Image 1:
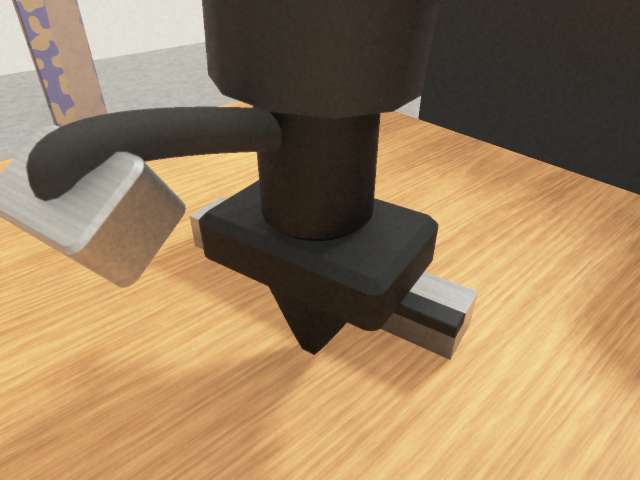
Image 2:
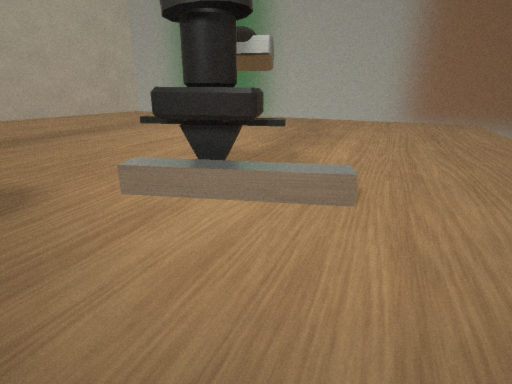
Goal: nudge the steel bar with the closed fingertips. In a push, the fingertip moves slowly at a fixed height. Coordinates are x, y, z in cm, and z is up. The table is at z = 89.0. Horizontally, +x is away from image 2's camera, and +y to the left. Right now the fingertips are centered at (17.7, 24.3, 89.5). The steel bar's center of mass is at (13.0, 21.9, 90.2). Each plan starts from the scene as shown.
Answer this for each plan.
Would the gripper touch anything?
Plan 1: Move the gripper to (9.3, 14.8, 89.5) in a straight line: Yes
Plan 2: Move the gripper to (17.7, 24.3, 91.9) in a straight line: No
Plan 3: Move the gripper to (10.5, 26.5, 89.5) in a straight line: Yes
